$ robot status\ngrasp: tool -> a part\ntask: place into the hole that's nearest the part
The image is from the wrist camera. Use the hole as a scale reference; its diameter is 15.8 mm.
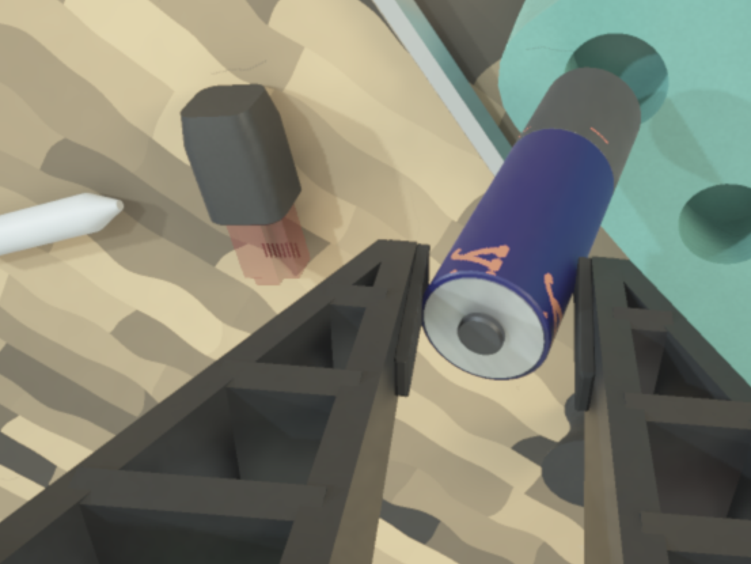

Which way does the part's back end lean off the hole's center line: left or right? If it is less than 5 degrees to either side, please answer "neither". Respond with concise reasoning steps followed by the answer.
Tip at (592, 113)
50 mm back along its center line: (483, 330)
If it were straight, that would be at (545, 344)
The difference has a component of 64.3 px left
At about 9.79 px/mm, that's 64.3 / 9.79 = 6.6 mm
Its back end leans asin(6.6 / 50) = 8° that way, so its tip points right
Answer: left
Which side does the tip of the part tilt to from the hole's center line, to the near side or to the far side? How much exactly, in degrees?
0 degrees
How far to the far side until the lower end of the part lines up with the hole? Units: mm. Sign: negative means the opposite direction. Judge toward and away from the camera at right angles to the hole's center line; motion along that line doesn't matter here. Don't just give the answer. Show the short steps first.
Tip at (592, 113), hole at (615, 82)
Gap along the axis ≈ 9.4 mm
Pushed straight in, it lands at (598, 84)
Its miss has a component of 4.1 px to the far side
Scale that way ≈ 6.12 px/mm
Offset = 4.1 / 6.12 = 0.7 mm
Answer: -0.7
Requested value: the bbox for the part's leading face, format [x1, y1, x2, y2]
[543, 66, 641, 157]
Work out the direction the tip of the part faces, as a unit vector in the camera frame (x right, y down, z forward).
[0.29, -0.58, 0.77]
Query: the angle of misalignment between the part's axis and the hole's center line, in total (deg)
8 degrees
